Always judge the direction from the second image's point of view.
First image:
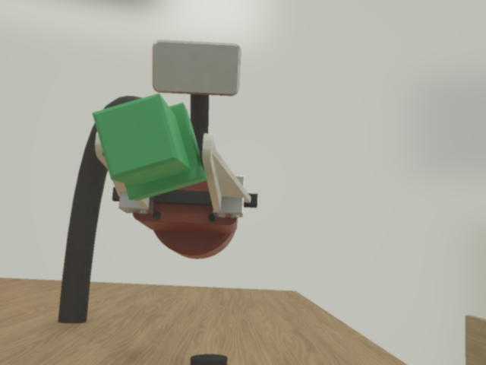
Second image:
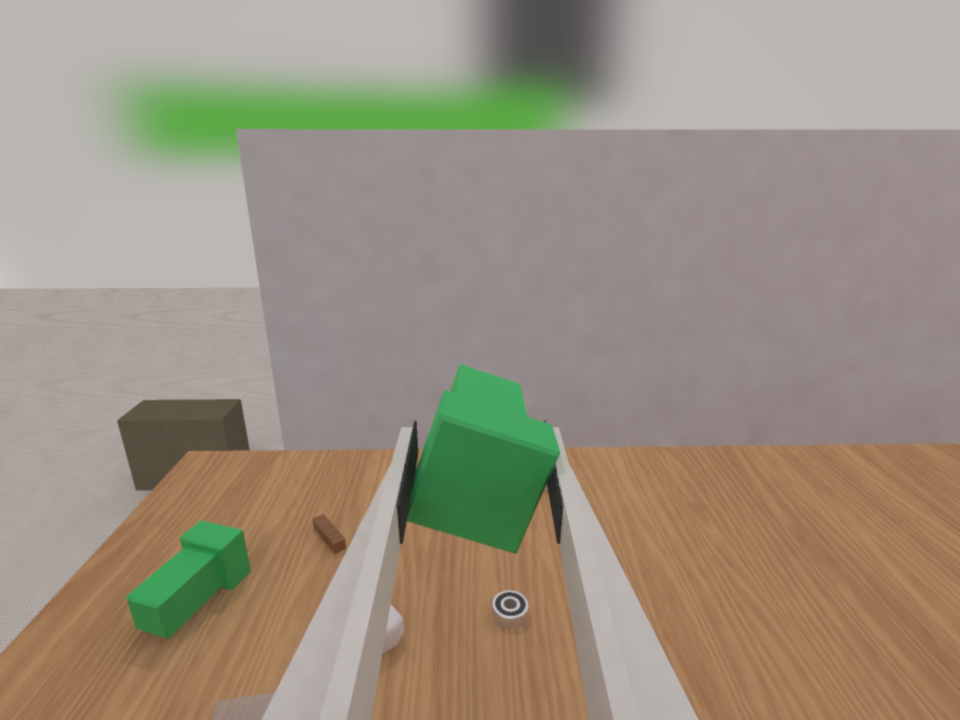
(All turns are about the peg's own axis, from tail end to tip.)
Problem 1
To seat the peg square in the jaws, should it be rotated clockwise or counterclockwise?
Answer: Counterclockwise
